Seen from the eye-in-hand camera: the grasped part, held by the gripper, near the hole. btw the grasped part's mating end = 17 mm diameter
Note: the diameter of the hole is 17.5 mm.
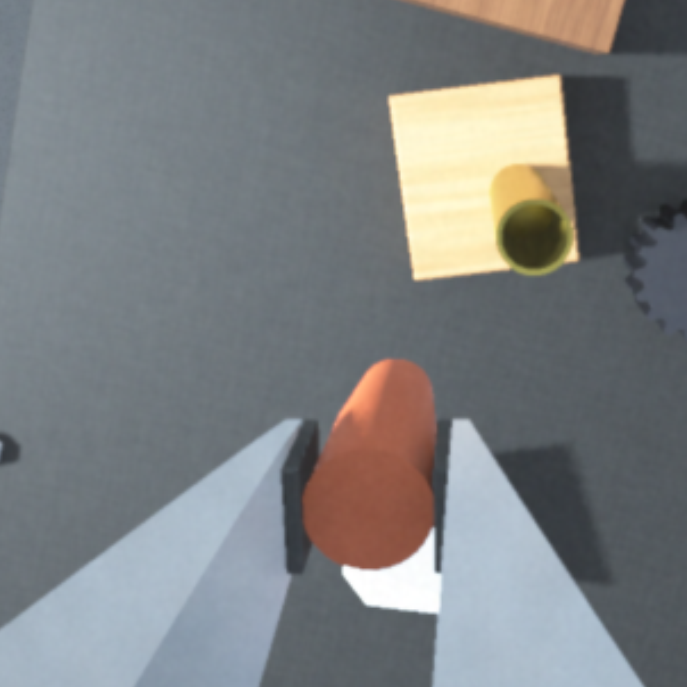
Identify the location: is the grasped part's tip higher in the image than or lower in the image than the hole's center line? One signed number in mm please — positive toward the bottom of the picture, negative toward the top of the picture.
16
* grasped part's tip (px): (396, 393)
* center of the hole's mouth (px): (534, 237)
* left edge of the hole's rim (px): (501, 237)
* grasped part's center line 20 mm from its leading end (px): (385, 441)
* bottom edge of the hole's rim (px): (534, 269)
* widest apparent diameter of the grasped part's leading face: 72 px
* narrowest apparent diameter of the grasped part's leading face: 67 px
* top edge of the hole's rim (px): (535, 204)
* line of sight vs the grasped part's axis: 23°
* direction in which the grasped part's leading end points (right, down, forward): [0.00, -0.19, 0.98]
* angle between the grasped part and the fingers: 1°

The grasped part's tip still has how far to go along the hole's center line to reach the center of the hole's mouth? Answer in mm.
Unclear when looking along the axis: about 59 to 82 mm. A look from the side would settle it.
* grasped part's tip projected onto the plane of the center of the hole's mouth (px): (419, 294)
